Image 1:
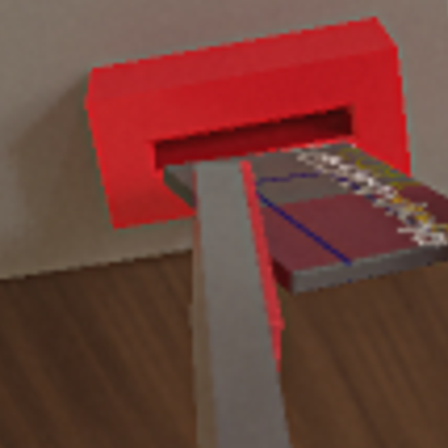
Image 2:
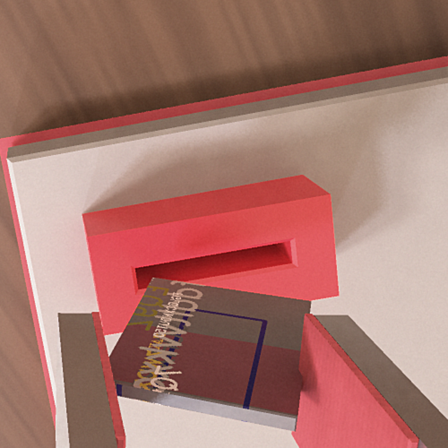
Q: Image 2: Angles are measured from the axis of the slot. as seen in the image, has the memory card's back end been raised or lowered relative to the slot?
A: it's been lowered.
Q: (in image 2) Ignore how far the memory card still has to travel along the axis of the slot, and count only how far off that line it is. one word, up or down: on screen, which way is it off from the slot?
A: down
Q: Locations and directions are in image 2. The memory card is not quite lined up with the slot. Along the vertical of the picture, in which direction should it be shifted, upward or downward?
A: Upward
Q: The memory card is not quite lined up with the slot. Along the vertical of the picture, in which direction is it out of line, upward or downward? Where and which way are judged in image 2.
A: Downward
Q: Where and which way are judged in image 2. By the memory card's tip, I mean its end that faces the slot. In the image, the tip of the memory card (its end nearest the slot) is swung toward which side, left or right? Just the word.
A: right
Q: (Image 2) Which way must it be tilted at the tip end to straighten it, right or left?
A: left
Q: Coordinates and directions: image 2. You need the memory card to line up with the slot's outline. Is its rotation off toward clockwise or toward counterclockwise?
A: It's off toward clockwise.
